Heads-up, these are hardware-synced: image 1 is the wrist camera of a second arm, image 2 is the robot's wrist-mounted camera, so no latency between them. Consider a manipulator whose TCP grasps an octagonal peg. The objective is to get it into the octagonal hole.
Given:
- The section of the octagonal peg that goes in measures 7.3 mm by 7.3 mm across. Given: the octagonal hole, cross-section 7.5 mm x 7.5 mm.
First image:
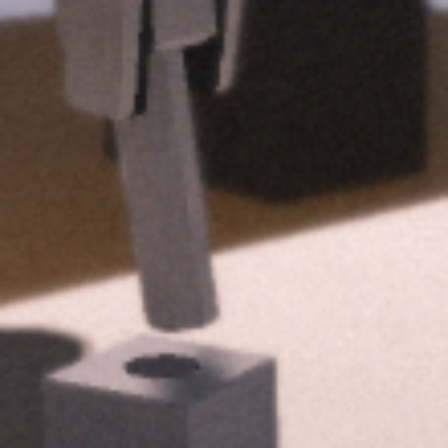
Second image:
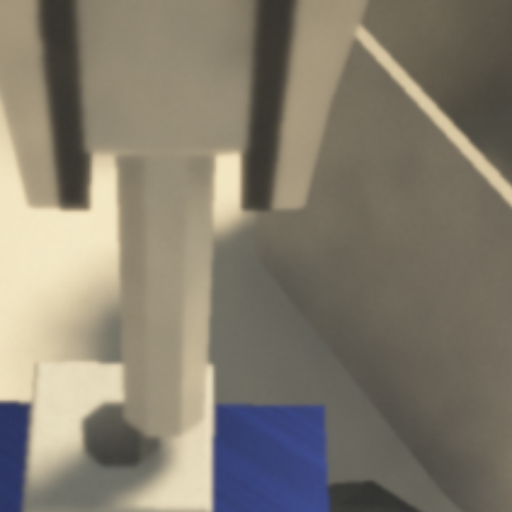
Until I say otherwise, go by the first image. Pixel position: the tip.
(183, 323)
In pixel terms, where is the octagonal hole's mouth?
(162, 366)
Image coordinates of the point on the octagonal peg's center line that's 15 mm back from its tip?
(162, 183)
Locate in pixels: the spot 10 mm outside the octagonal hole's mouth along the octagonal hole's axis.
(158, 273)
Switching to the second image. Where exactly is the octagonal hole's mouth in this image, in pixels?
(120, 433)
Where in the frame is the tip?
(164, 410)
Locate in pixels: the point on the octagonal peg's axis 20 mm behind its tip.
(165, 220)
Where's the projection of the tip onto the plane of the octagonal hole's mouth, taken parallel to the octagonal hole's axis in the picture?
(164, 434)
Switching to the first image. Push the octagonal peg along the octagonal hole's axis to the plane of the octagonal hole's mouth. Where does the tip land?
(184, 354)
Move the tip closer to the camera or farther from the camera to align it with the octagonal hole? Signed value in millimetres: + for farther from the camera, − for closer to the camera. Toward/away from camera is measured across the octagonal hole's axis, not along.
-3.4
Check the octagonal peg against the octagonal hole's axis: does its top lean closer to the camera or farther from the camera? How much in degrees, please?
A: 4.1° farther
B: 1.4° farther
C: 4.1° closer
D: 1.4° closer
A
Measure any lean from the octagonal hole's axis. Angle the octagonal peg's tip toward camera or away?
away
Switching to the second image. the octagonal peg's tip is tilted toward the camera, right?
yes
